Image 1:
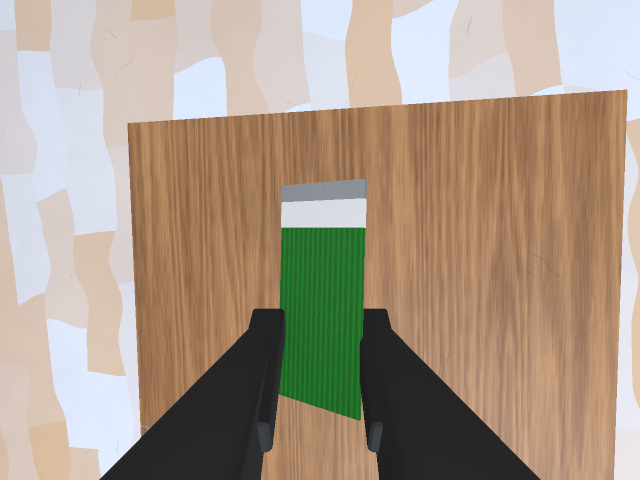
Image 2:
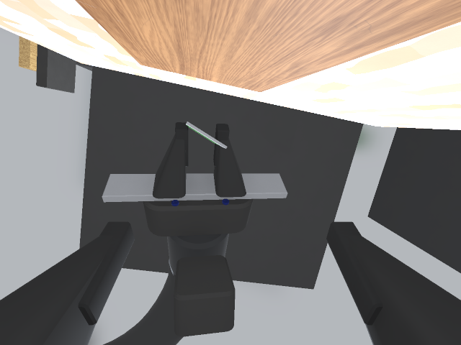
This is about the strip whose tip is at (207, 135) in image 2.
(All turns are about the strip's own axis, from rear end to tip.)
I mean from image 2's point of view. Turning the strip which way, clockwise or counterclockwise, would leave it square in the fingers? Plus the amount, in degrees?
31 degrees counterclockwise
